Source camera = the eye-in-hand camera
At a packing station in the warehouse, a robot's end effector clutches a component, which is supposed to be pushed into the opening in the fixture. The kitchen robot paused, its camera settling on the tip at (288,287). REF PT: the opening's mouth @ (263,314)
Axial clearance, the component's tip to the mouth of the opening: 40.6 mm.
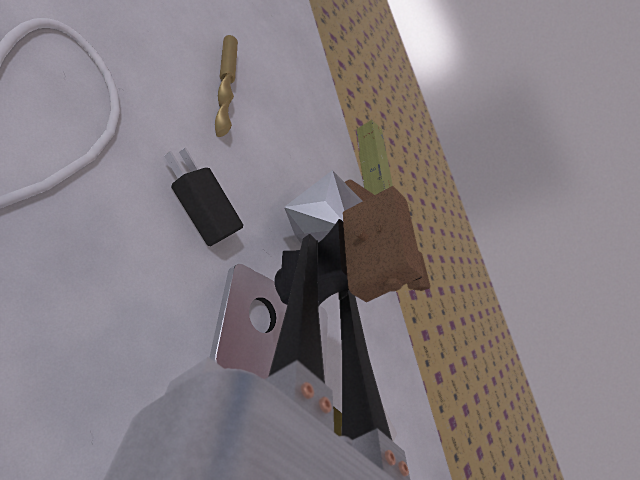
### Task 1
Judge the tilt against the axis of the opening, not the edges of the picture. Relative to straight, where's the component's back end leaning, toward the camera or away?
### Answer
It's leaning away from the camera.
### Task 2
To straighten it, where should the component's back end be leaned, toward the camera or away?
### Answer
It should be leaned toward the camera.
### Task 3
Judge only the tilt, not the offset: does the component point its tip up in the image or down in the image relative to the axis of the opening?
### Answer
down
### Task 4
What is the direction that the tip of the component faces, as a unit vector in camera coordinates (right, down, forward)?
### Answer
[-0.75, 0.42, 0.51]
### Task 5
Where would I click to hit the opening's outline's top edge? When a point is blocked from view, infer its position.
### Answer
(257,297)
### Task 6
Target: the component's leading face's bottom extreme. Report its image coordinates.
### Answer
(295,304)
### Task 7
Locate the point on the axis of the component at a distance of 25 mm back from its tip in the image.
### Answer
(320,271)
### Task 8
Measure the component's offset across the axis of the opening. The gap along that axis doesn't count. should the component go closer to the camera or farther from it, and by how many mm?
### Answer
farther from the camera, 13.2 mm
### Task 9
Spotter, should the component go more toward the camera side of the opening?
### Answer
No
